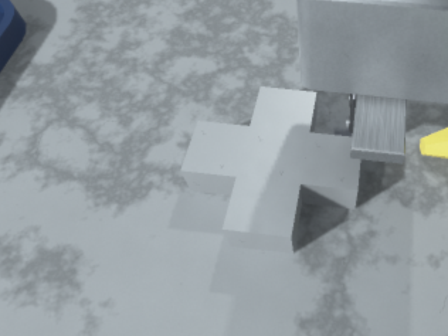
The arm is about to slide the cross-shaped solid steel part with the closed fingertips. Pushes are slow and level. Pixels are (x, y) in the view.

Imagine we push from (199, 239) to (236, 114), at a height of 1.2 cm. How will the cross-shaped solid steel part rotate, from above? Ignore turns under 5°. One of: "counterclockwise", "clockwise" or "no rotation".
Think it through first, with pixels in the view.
In the view, it goes mostly up.
The center of mass is at (275, 164).
The push's line passes left of the center of mass.
Pushing up, left of the center of mass, turns it clockwise.
Answer: clockwise
